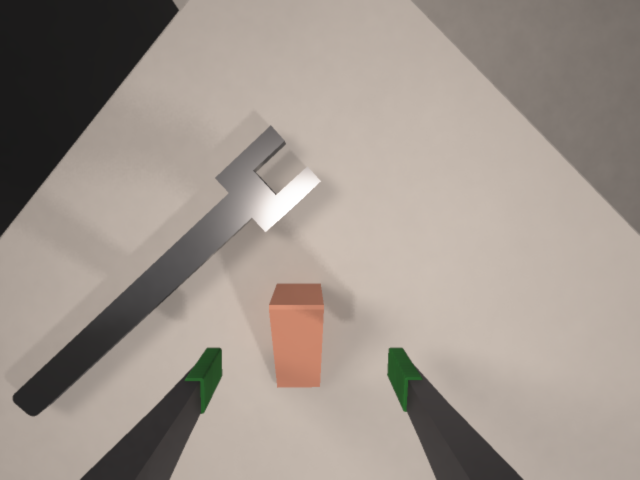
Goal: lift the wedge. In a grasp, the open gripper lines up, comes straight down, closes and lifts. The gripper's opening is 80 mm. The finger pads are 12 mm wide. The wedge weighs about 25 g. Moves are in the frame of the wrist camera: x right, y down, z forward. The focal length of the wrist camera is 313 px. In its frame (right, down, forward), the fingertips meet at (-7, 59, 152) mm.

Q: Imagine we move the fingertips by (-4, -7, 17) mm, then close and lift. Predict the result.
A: It's held firmly, and lifts cleanly.

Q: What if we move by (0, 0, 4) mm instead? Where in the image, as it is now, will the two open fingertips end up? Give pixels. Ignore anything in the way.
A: (225, 358) and (385, 358)
